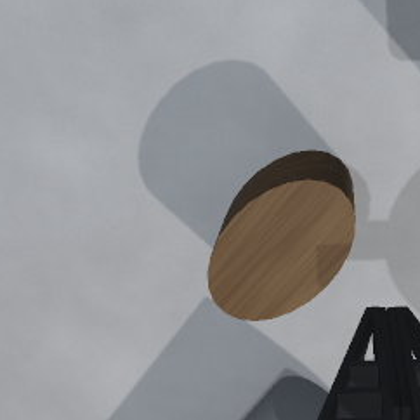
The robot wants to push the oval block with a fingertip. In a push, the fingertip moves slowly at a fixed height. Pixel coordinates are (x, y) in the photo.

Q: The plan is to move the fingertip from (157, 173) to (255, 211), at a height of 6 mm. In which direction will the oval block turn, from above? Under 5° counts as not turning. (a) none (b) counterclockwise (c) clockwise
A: a
